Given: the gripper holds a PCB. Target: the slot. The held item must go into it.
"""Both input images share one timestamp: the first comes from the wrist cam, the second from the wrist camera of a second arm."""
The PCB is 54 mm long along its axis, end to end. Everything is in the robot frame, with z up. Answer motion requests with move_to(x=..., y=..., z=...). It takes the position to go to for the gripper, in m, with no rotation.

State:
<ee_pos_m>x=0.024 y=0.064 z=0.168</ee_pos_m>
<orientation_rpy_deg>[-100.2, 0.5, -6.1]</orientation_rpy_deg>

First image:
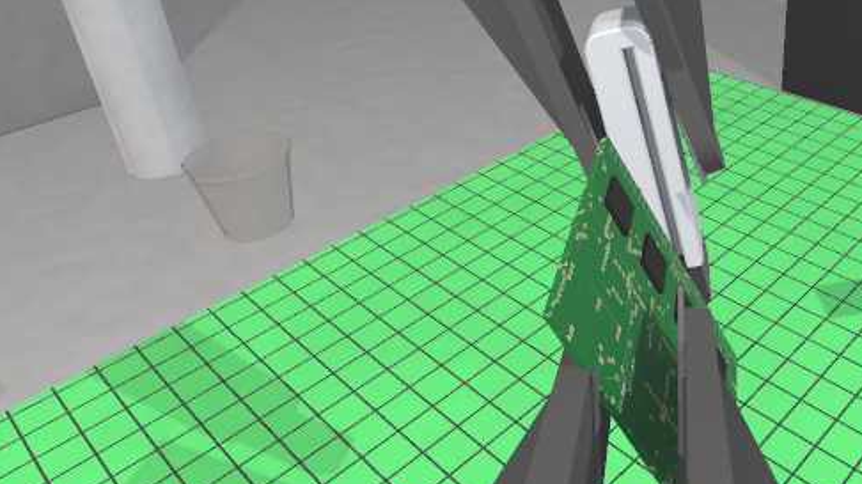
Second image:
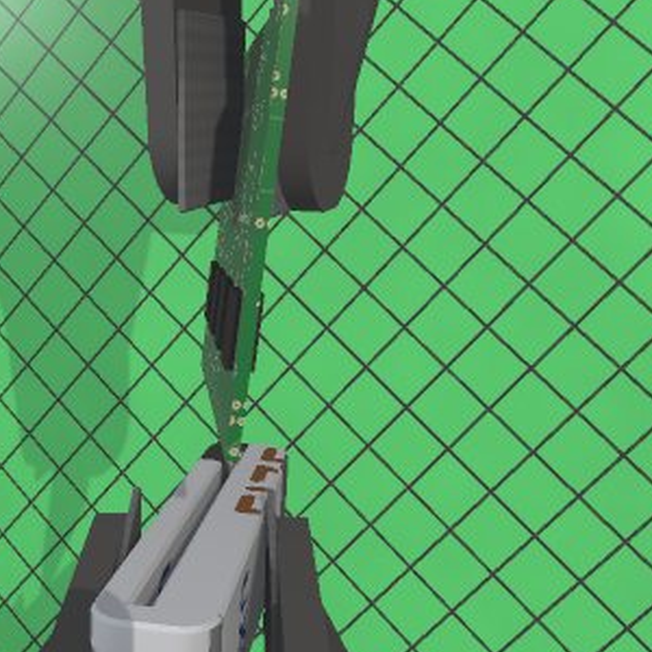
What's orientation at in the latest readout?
[-100.2, 0.5, -6.1]

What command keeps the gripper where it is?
move_to(x=0.024, y=0.064, z=0.168)
